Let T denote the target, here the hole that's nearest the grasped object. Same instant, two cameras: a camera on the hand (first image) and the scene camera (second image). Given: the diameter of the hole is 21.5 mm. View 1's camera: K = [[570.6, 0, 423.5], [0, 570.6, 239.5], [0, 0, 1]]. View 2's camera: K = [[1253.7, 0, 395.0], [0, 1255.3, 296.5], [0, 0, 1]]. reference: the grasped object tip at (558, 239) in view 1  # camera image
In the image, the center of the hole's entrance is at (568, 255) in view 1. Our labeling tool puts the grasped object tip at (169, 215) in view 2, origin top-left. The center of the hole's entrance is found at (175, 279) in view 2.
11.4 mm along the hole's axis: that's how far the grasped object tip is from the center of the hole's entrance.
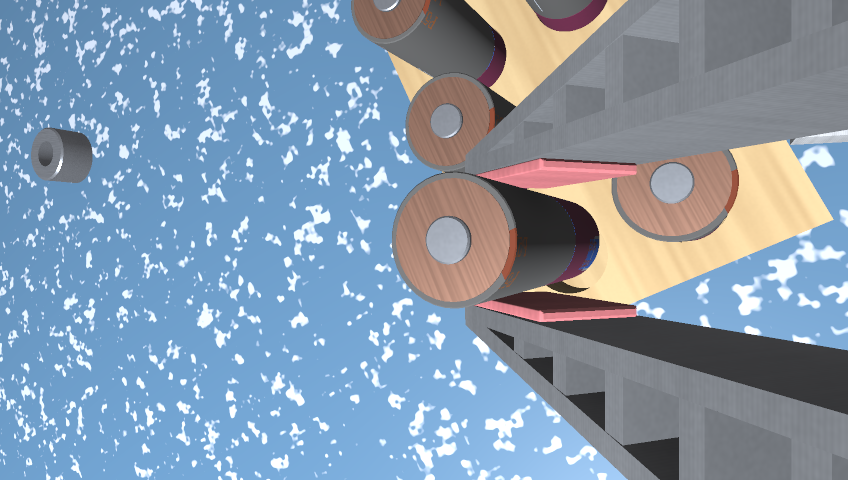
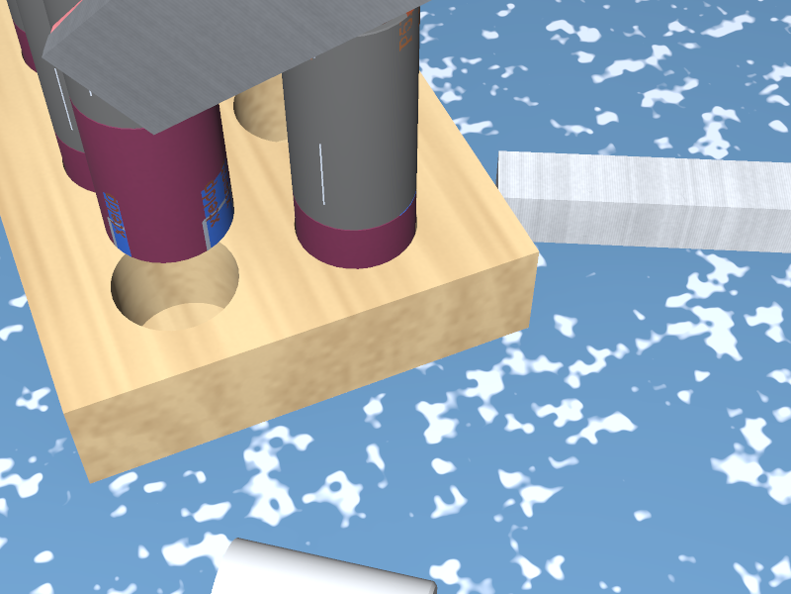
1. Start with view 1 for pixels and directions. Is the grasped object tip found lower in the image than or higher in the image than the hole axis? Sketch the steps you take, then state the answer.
Tip at (558, 239), hole at (568, 255)
Gap along the axis ≈ 11.4 mm
Pushed straight in, it lands at (568, 239)
Its miss has a component of 15.2 px up in the image
Scale that way ≈ 3.57 px/mm
Offset = 15.2 / 3.57 = 4.3 mm
Answer: higher
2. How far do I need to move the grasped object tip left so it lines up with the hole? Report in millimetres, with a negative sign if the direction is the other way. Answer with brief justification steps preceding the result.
Tip at (558, 239), hole at (568, 255)
Gap along the axis ≈ 11.4 mm
Pushed straight in, it lands at (568, 239)
Its miss has a component of 0.3 px right
Scale that way ≈ 3.6 px/mm
Offset = 0.3 / 3.6 = 0.1 mm
Answer: 0.1
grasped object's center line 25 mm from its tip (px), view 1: (532, 239)
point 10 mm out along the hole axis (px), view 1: (559, 256)
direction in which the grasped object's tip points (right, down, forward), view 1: [0.45, 0.00, 0.89]
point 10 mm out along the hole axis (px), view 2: (166, 240)
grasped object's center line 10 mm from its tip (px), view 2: (160, 172)
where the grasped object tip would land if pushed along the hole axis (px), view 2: (179, 260)
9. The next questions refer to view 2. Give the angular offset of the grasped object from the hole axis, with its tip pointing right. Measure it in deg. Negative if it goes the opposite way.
0
